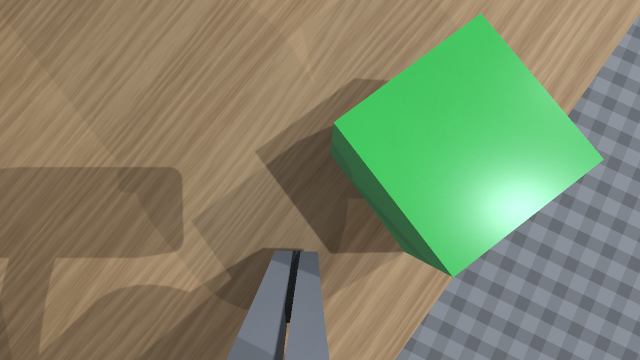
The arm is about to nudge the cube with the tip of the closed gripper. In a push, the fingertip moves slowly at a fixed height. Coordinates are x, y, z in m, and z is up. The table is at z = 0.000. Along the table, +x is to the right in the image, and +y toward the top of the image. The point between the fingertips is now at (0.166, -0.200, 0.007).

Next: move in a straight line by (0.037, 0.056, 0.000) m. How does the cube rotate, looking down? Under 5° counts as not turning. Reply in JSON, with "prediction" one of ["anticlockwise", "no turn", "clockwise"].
{"prediction": "clockwise"}

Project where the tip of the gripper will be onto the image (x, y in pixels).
(387, 119)

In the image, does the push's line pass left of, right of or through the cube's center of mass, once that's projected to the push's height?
Left of it

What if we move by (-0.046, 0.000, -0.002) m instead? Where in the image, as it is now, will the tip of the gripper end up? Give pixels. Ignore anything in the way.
(182, 257)

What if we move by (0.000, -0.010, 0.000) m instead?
(296, 283)

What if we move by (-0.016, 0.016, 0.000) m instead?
(257, 216)

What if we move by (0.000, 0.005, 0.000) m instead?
(297, 246)

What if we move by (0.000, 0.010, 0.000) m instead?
(297, 232)
